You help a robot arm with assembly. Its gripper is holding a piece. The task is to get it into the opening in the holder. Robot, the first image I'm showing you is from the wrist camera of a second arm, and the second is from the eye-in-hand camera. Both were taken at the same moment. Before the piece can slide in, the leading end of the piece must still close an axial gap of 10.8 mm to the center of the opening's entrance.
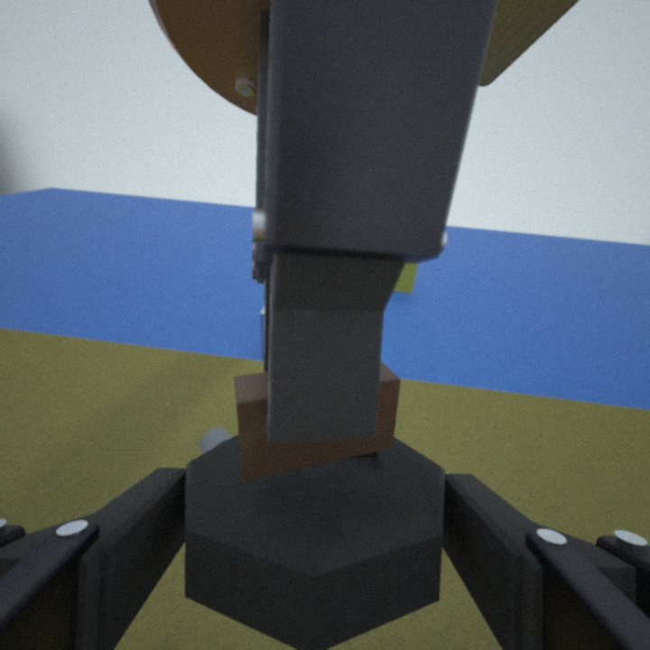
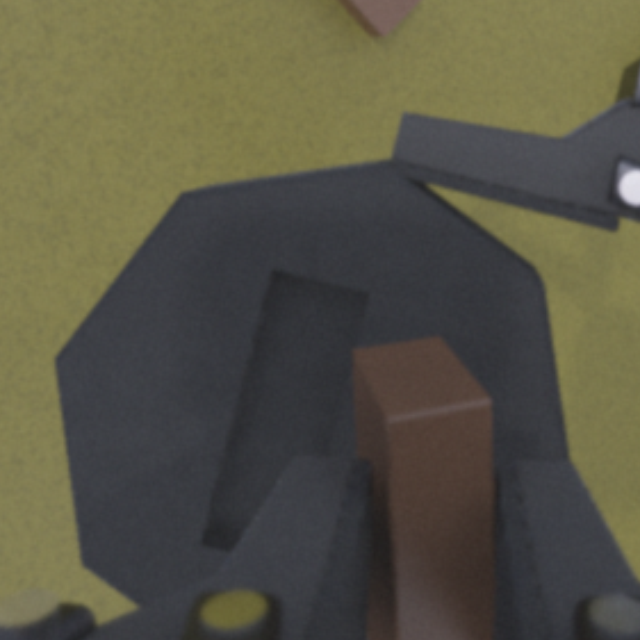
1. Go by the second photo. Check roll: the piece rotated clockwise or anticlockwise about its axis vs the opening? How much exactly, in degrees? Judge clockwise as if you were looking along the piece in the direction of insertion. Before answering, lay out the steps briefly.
Across its leading end, its midline runs from [358, 489] to [443, 471]
Matched to the opening, that would run from [359, 476] to [442, 484]
So it's rolled about 17° anticlockwise
Final answer: 17° anticlockwise
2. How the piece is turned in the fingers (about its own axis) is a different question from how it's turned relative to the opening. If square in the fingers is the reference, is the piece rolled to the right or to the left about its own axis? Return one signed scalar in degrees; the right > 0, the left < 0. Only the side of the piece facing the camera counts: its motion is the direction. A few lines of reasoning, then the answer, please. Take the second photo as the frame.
Across its leading end, its midline runs from [358, 489] to [443, 471]
Square in the fingers, that would run from [358, 486] to [443, 474]
So it's rolled about 4° to the left
Final answer: -4
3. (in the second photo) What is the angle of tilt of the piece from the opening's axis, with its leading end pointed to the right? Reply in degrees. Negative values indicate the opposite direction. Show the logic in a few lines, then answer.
Leading end at [401, 480]
20 mm back along its center line: [445, 574]
If it were straight, that would be at [390, 565]
The difference has a component of 56.0 px to the right
At about 9.36 px/mm, that's 56.0 / 9.36 = 6.0 mm
Its rear end leans asin(6.0 / 20) = 17° that way, so its leading end points to the left
Final answer: -17
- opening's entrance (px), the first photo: [316, 457]
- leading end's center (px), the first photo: [316, 448]
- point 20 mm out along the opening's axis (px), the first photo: [318, 393]
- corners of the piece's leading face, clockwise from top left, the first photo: [239, 447], [372, 421], [392, 449], [243, 482]
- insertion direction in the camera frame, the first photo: [-0.03, 1.00, 0.05]
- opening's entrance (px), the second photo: [285, 417]
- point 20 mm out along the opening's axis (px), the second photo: [251, 480]
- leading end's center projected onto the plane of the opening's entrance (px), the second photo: [406, 447]
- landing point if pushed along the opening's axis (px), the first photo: [315, 489]
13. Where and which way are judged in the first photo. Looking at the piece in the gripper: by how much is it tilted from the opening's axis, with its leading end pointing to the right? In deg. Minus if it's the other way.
1
